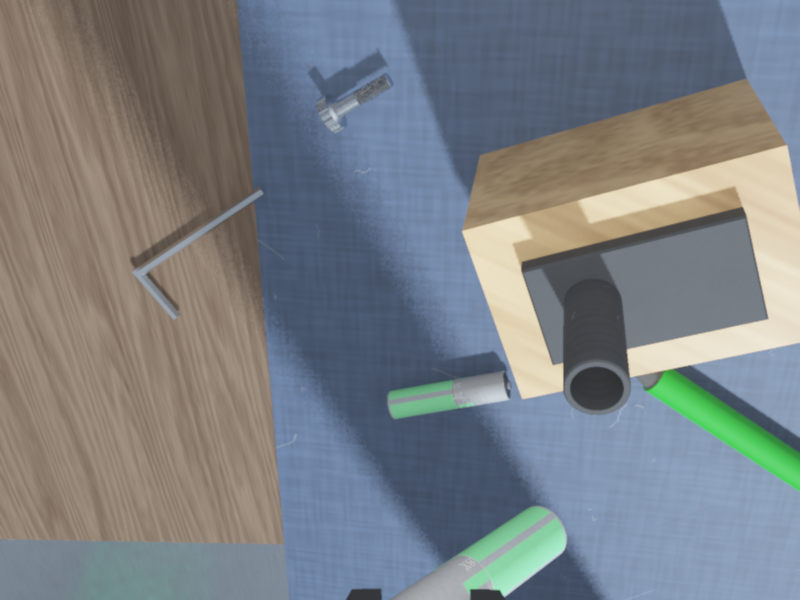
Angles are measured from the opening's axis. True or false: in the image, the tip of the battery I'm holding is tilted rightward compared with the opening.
True
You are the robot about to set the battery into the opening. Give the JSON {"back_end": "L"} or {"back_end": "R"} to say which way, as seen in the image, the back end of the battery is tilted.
{"back_end": "L"}
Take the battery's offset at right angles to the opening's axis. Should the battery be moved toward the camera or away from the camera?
toward the camera
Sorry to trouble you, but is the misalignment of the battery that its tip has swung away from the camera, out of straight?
Yes
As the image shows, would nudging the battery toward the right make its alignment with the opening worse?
No
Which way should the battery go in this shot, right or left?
It should go right.
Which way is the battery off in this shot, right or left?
It's off to the left.
